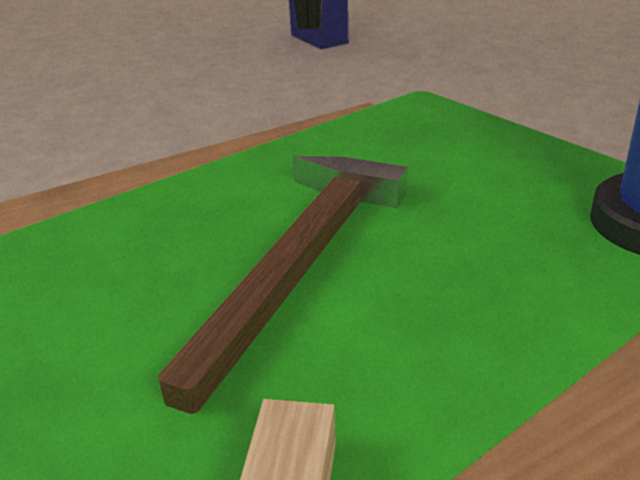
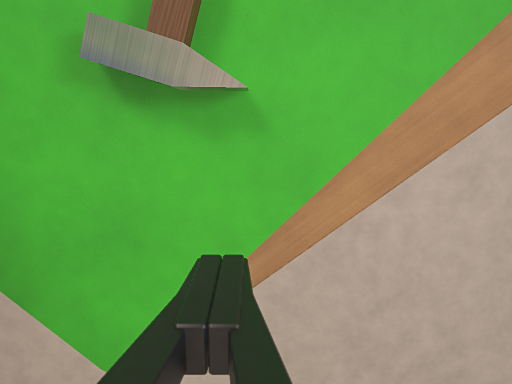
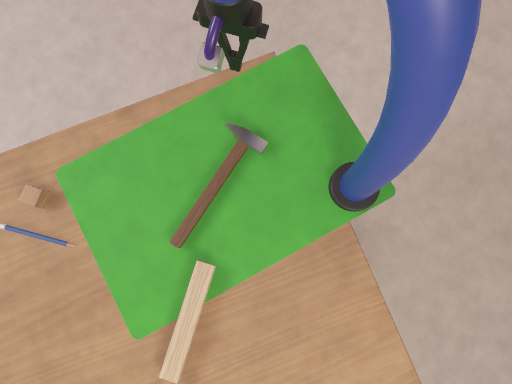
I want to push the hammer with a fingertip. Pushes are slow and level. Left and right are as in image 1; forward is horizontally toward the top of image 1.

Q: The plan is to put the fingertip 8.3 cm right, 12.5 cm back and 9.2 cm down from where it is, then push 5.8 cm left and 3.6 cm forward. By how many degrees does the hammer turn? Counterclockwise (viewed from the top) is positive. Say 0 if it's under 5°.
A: 24
